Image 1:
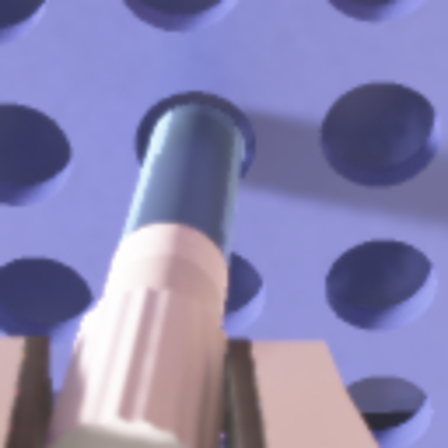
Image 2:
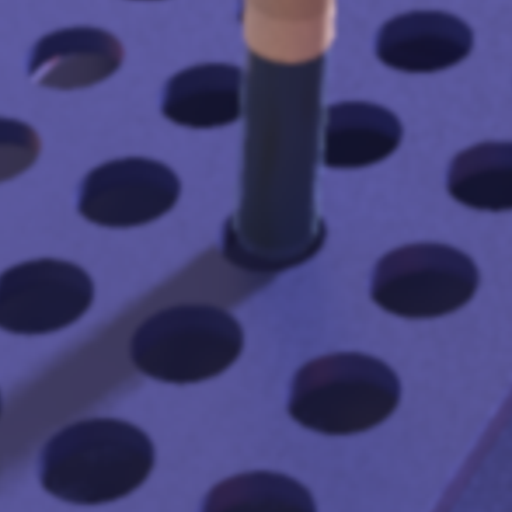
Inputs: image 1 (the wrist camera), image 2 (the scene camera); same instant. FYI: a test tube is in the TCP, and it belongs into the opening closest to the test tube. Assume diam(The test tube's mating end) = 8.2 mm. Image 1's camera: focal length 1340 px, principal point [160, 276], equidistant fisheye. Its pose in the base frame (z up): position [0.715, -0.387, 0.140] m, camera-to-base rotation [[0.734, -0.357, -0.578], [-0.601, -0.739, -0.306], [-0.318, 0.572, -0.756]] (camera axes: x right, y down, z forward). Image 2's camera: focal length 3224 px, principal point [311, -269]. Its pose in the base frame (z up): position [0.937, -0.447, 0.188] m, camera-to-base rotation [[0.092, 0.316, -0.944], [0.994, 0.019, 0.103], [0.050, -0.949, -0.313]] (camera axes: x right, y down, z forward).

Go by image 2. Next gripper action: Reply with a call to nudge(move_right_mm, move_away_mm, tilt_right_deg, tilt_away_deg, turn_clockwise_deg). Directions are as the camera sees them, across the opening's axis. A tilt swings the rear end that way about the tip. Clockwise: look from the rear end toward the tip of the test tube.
nudge(-0.3, 0.6, -8, 2, 0)
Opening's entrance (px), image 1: [195, 145]
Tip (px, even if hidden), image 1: [198, 142]
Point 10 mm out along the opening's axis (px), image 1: [192, 204]
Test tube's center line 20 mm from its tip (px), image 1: [176, 243]
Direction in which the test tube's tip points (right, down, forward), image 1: [0.11, -0.47, 0.87]
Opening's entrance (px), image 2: [271, 235]
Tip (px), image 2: [274, 233]
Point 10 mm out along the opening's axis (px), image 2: [262, 156]
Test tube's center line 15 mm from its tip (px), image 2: [282, 116]
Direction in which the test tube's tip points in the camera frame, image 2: [-0.05, 0.83, 0.55]
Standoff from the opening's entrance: 0.7 mm
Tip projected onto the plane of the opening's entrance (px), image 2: [275, 238]
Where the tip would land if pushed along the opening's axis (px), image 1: [198, 139]
